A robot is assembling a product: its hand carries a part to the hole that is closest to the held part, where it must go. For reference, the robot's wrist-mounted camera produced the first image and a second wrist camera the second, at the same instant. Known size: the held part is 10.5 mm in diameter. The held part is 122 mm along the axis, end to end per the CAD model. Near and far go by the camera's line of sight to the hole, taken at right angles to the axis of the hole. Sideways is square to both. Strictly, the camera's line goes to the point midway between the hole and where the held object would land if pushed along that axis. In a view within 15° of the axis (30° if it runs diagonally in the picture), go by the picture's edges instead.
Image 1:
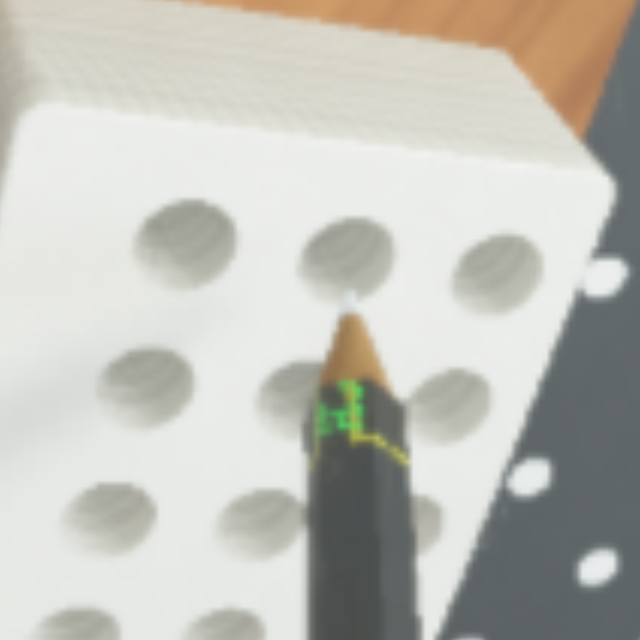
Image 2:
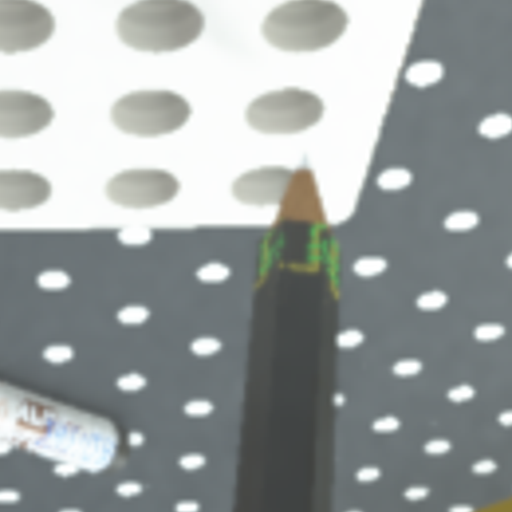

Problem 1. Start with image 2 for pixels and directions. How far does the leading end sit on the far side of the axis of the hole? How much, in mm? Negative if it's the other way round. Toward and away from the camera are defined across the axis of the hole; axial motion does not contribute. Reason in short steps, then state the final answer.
Image 2: leading end at (305, 154), hole at (284, 112)
Image 1: leading end at (350, 295), hole at (347, 262)
Let g be the gap along the axis, d the offset away from image 2's camera, and s the offset to the right in image 2
s ≈ 2.0 mm
In image 2 it looks 6.0 mm out along the axis: 0.81 g + 0.58 d = 6.0
In image 1 it looks -1.4 mm across the axis (right is positive): 0.89 d + 0.46 s = -1.4
Solving: g = 9.3 mm, d = -2.6 mm
Answer: -2.6

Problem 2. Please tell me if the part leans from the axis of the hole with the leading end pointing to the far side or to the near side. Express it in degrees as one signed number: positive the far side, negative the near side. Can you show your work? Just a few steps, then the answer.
If it were straight, the part would be seen about 56° from end-on
It's seen about 42° from end-on
Its tail end leans 56 - 42 = 14° to the near side, so its leading end points to the far side
Answer: 14

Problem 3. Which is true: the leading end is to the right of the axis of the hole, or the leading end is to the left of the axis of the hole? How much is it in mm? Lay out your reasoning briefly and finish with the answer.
Leading end at (305, 154), hole at (284, 112)
Gap along the axis ≈ 9.3 mm
Pushed straight in, it lands at (297, 99)
Its miss has a component of 14.2 px right
Scale that way ≈ 7.09 px/mm
Offset = 14.2 / 7.09 = 2.0 mm
Answer: 2.0 mm right

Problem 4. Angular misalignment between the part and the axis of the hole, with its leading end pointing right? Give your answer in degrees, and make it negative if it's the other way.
8

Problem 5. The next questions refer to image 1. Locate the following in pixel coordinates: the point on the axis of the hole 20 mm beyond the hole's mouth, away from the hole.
(403, 365)

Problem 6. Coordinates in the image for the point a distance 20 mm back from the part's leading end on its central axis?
(355, 430)

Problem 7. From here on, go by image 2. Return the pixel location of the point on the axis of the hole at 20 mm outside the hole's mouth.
(301, 233)

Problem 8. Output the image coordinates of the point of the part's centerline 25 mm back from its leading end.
(296, 290)

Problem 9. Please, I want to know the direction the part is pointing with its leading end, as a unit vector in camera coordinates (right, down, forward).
[0.08, -0.62, 0.78]

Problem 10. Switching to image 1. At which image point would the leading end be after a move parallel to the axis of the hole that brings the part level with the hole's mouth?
(325, 249)

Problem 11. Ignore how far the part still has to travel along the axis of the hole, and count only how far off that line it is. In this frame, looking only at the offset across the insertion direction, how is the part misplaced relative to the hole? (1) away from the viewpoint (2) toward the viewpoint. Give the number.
2

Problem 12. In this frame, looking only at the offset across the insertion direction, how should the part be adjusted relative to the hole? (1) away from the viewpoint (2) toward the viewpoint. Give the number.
1
